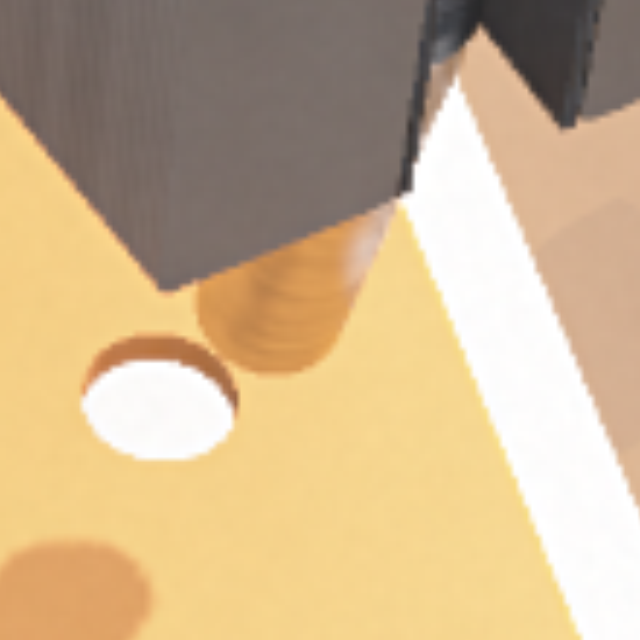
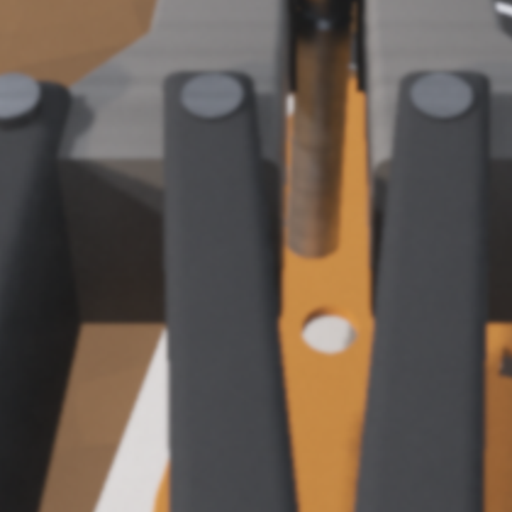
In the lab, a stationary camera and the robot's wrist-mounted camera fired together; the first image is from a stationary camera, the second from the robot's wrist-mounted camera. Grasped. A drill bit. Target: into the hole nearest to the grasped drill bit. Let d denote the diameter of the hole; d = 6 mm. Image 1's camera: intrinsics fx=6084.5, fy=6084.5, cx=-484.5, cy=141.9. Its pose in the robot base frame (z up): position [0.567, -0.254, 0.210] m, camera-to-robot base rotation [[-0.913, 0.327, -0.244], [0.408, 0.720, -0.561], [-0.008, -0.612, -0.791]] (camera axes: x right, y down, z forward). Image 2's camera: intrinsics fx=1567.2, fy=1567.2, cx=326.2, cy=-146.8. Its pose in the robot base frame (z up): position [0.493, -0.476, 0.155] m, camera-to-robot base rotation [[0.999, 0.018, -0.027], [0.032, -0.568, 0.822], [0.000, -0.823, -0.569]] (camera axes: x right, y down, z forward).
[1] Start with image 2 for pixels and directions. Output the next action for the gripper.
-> Tilt the drill bit's top 3° to the left and 13° toward the viewer, pivoting on its bottom. Move the drill bit 0.2 cm to the right and 0.3 cm toward the viewer. Then slide it straight in.
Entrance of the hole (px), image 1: [159, 396]
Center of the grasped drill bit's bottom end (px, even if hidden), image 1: [267, 312]
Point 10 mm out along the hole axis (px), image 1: [180, 240]
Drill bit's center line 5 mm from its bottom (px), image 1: [290, 258]
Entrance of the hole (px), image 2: [330, 328]
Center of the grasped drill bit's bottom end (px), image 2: [312, 247]
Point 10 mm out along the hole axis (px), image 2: [330, 264]
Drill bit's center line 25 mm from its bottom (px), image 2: [323, 34]
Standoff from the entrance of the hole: 0.9 cm
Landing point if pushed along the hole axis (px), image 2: [313, 301]
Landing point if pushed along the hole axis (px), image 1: [247, 446]
